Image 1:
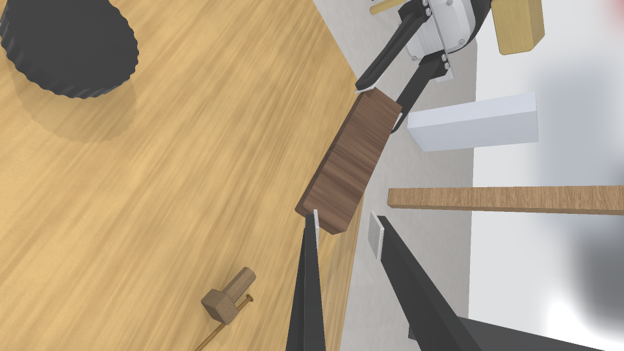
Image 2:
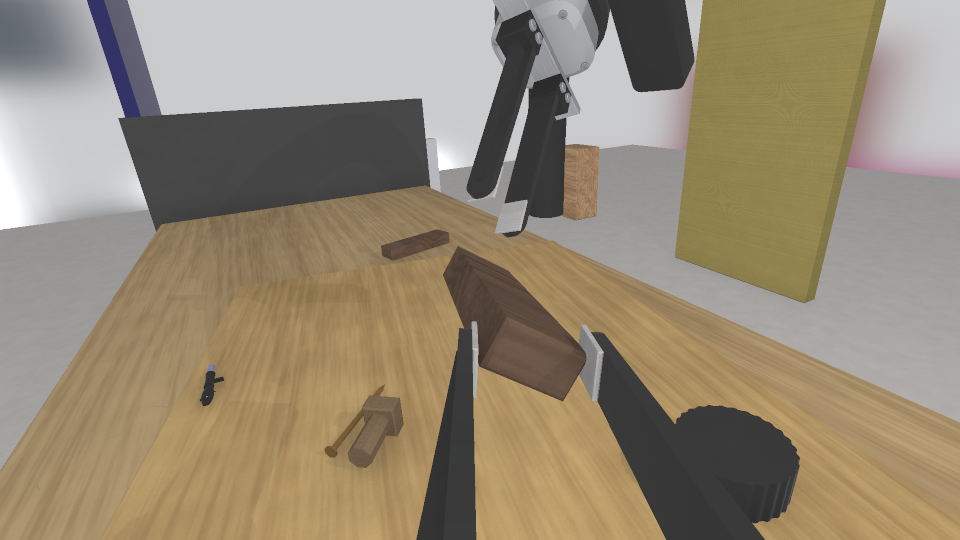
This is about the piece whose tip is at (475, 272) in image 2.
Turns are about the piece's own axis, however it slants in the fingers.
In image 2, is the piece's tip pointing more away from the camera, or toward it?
away
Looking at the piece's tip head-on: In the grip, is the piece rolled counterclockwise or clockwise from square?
counterclockwise
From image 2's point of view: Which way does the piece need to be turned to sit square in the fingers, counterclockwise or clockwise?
counterclockwise
